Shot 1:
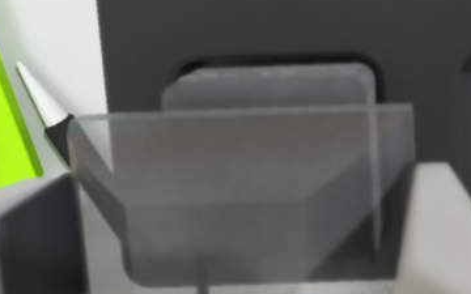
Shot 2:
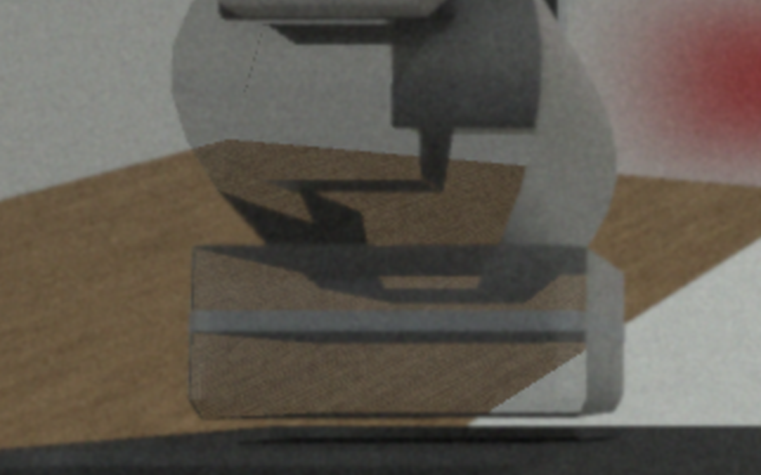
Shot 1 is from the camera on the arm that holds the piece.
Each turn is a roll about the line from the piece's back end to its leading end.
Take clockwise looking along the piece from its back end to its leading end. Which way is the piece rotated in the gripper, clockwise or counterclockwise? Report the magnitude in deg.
0°

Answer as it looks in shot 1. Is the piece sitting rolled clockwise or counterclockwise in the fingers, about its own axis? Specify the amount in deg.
0°
